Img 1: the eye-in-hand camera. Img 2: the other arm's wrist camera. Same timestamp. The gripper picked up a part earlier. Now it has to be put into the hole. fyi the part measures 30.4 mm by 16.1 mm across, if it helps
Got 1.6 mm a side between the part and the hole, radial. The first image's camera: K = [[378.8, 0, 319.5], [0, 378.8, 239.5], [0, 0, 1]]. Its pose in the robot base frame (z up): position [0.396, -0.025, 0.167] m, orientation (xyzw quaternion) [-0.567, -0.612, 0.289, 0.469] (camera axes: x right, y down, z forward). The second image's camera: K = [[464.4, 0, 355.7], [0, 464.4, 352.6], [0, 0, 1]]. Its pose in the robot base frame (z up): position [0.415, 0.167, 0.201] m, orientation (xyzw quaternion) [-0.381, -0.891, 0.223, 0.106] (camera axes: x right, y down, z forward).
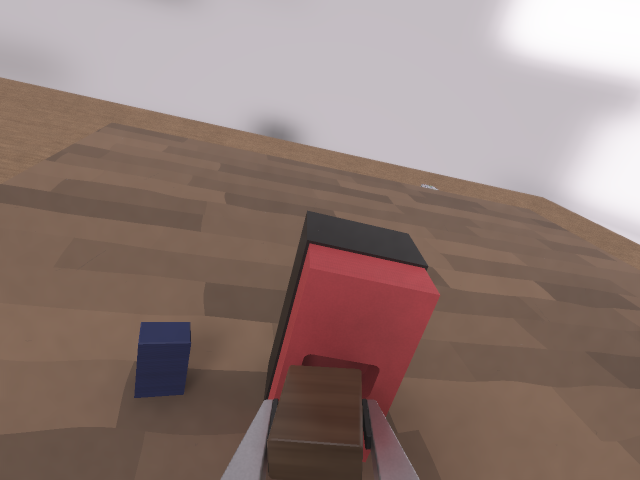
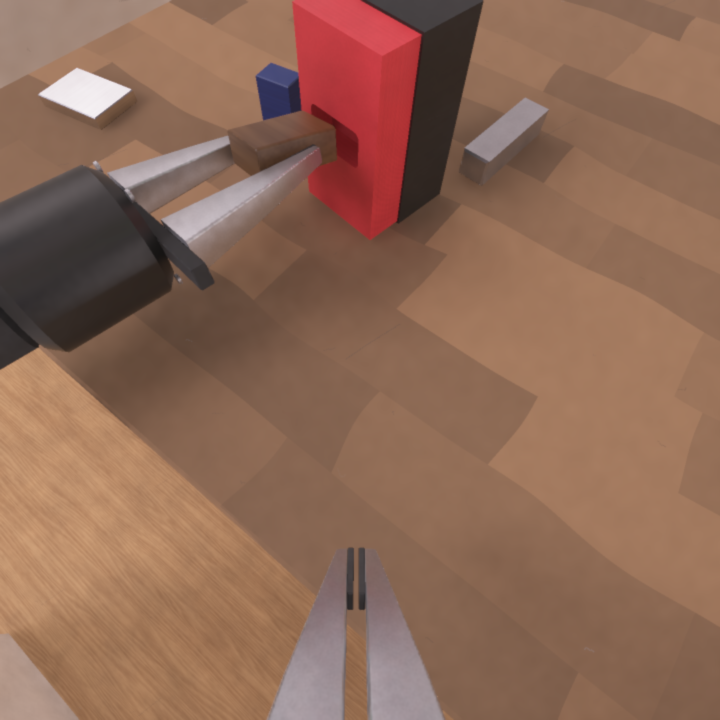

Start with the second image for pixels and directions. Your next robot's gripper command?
Tilt the part's tail end 11° down in the image, pivoting on its leading end. Twist it 14° clockwise, as seen from its tail end. Shift the part 3.8 mm down in the image and 4.6 mm toward the camera. Then guide it straight in.
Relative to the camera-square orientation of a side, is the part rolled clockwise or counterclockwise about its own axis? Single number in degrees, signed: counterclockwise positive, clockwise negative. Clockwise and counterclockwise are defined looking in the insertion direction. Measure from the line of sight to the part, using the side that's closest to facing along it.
-23
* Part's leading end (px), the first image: [324, 383]
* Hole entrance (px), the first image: [337, 376]
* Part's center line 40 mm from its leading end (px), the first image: [314, 461]
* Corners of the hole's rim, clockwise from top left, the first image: [305, 353], [381, 366], [368, 399], [294, 387]
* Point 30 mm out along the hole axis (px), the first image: [343, 438]
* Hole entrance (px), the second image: [334, 136]
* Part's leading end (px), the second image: [319, 135]
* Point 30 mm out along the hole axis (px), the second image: [286, 164]
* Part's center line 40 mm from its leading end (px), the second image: [245, 156]
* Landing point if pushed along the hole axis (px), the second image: [326, 131]
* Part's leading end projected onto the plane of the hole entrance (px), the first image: [324, 375]
